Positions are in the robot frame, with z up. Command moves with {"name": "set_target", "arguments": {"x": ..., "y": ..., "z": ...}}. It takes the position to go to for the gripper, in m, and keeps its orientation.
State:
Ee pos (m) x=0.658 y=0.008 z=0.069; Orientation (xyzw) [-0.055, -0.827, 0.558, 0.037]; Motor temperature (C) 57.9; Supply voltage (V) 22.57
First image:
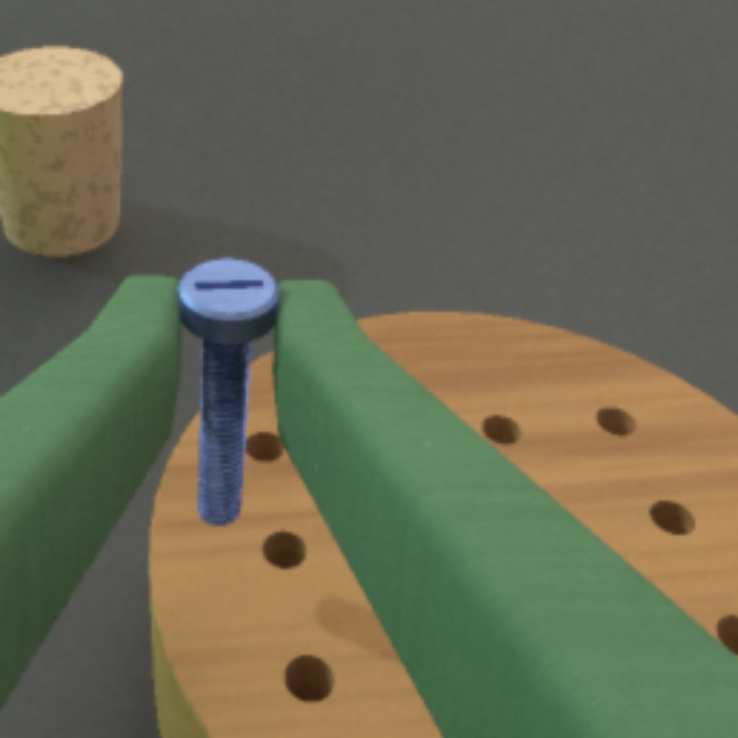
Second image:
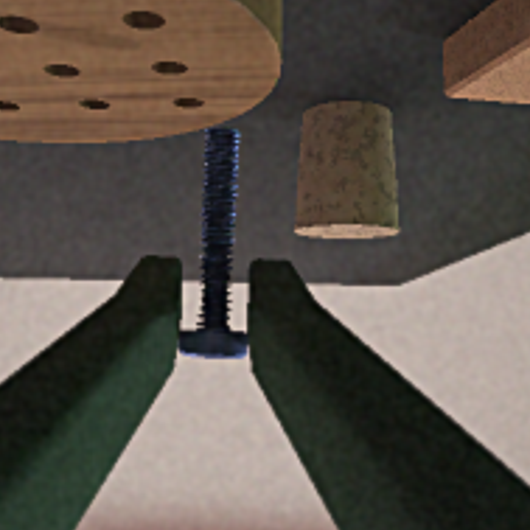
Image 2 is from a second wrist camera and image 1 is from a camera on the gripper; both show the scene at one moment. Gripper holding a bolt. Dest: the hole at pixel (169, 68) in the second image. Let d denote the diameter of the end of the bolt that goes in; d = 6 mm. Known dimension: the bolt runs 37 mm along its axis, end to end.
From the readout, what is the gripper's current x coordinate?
0.658 m
